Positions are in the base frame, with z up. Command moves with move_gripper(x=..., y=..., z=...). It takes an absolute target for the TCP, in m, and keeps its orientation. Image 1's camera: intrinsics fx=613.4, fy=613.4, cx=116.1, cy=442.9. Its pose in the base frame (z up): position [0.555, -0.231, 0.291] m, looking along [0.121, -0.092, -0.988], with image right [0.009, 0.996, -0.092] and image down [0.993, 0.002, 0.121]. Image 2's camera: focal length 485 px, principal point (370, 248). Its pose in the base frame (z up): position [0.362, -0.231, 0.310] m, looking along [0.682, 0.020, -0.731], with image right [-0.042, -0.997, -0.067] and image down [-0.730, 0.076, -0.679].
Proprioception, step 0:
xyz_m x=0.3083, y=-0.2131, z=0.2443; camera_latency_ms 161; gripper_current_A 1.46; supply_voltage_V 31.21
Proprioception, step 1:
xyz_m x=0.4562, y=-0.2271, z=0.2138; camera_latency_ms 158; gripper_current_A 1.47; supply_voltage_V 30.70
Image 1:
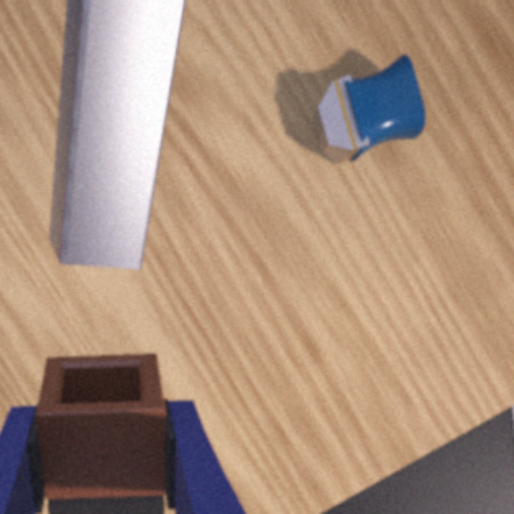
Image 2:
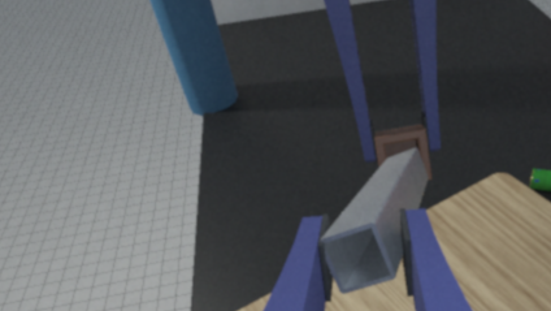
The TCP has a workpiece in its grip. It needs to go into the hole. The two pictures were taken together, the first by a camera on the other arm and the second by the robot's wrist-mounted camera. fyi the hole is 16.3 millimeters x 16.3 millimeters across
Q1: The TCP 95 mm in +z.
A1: move_gripper(x=0.4562, y=-0.2271, z=0.3088)
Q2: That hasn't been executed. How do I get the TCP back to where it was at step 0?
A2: move_gripper(x=0.3083, y=-0.2131, z=0.2443)
